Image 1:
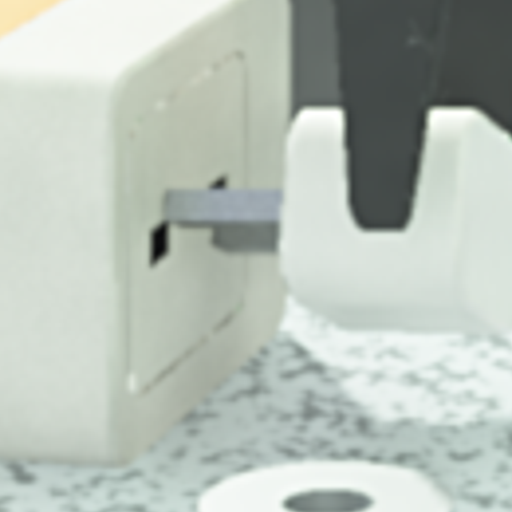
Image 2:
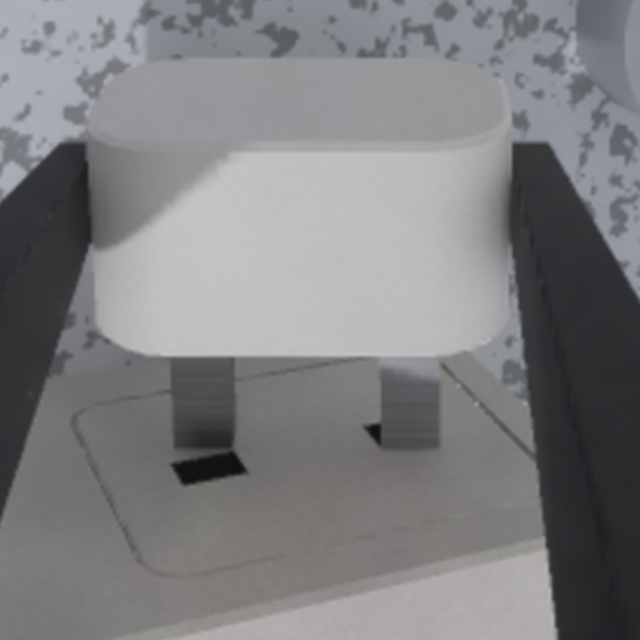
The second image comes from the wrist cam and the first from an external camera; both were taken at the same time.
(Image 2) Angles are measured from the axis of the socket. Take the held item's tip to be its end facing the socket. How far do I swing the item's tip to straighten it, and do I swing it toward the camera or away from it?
3.5°, toward the camera
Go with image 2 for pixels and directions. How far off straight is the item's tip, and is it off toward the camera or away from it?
3.5°, away from the camera
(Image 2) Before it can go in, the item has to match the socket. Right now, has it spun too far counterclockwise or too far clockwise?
clockwise
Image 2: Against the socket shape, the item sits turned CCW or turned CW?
CW
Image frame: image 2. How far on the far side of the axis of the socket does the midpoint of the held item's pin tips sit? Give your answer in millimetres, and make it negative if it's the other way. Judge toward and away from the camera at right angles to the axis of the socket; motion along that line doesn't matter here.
+0.2
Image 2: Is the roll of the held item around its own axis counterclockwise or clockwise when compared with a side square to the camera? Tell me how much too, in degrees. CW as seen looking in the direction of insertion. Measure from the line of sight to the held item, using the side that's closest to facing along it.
clockwise, 3.7°
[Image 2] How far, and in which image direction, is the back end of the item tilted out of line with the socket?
2.0° to the left
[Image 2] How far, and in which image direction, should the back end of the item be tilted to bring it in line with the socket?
2.0° to the right
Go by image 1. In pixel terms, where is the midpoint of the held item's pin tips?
[194, 221]
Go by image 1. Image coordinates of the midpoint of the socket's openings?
[189, 219]
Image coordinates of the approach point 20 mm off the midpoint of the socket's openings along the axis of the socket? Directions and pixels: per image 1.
[340, 230]
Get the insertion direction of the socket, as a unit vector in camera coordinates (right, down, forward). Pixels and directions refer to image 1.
[-0.99, -0.06, 0.14]
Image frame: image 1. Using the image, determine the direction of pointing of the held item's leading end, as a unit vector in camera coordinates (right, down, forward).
[-1.00, 0.00, 0.09]
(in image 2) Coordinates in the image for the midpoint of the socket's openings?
[307, 449]
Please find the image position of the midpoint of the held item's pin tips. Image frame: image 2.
[307, 442]
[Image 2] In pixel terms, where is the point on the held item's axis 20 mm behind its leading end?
[304, 273]
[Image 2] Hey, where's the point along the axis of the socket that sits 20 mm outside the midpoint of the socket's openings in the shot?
[311, 275]
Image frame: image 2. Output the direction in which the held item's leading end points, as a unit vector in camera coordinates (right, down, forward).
[0.00, 0.96, 0.27]
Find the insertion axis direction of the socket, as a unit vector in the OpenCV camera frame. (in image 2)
[-0.03, 0.98, 0.21]
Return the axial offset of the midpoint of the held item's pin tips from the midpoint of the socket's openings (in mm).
0.7 mm
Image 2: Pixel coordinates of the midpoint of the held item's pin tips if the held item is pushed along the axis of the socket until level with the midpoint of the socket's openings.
[307, 448]
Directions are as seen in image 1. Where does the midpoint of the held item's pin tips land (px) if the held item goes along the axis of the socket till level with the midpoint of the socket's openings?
[188, 221]
